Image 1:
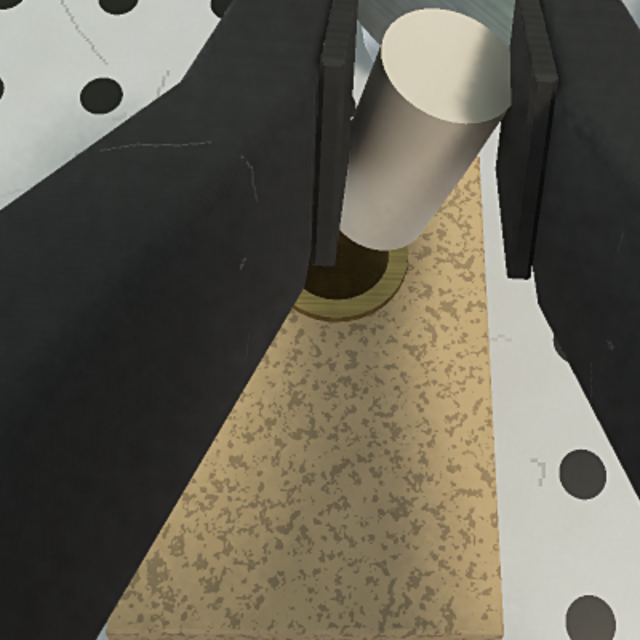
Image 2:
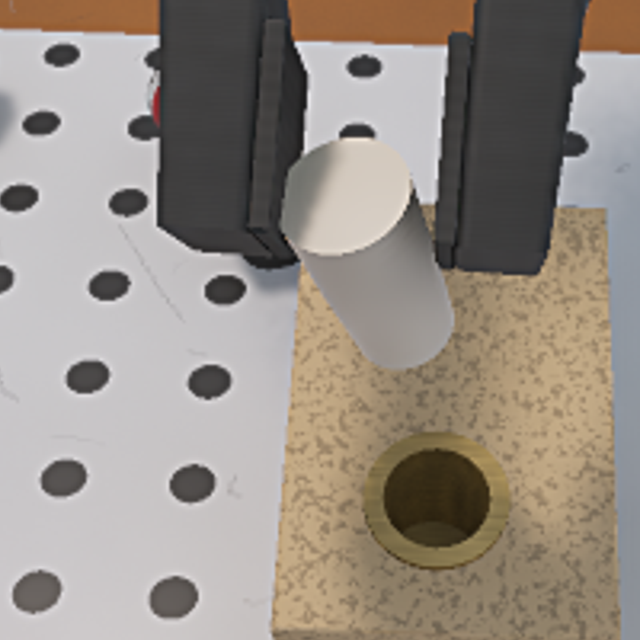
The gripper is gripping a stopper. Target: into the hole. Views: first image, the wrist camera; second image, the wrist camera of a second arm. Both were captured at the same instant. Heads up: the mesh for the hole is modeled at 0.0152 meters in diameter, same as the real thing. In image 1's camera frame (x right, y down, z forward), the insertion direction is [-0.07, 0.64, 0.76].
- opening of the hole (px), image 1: (337, 253)
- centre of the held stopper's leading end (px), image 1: (377, 204)
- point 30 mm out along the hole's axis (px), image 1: (340, 132)
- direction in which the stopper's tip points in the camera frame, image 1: [-0.31, 0.61, 0.73]
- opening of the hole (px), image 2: (436, 497)
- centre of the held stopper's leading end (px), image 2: (404, 324)
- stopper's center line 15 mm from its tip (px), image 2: (373, 259)
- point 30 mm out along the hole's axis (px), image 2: (441, 400)
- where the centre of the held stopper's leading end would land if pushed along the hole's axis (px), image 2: (404, 428)
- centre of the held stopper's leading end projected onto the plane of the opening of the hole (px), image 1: (369, 319)
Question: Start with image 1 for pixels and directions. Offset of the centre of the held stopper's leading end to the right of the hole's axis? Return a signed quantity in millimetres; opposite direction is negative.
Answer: 5
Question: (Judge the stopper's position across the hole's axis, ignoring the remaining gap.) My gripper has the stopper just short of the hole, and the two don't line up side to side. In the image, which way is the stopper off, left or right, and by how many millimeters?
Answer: Right, 5 mm
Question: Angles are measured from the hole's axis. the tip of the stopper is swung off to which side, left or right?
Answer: left
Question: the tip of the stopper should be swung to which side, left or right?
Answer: right
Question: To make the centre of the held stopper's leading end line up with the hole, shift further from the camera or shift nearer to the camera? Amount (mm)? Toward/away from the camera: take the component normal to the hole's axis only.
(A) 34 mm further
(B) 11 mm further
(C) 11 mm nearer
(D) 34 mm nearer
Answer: B
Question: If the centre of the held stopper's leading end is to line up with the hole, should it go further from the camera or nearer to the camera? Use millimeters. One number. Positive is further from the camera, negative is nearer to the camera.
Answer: 11
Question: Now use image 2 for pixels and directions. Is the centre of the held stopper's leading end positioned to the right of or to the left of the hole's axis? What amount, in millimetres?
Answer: 5 mm left
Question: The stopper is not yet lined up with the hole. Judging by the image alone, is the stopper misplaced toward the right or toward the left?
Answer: Toward the left
